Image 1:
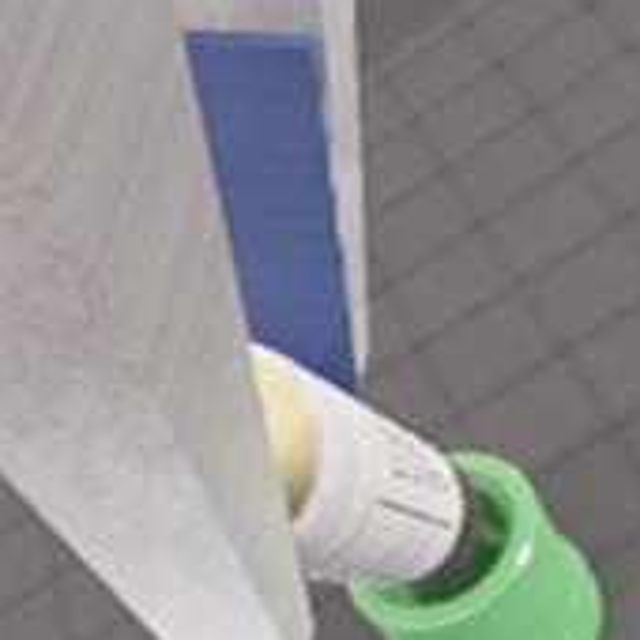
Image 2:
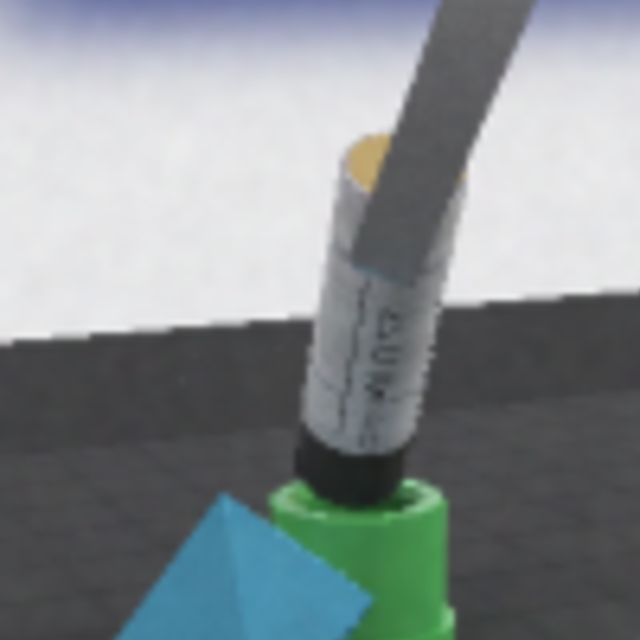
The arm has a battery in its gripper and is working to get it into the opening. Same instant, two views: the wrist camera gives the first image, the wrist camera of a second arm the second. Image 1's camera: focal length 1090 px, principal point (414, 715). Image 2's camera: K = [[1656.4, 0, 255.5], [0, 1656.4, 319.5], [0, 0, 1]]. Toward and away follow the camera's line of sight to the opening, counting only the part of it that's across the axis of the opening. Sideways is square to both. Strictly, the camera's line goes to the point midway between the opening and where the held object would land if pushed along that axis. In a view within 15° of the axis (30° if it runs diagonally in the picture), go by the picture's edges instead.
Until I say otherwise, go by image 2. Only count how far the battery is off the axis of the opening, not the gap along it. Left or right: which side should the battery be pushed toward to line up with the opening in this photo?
right
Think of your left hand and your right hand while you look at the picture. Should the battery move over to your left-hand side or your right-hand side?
It should move over to the right-hand side.
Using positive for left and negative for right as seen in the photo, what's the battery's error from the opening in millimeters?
+1 mm
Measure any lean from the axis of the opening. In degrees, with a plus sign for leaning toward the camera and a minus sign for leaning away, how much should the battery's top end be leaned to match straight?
-32°
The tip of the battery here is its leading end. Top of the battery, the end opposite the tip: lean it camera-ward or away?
Away
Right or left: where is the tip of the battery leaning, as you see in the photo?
left
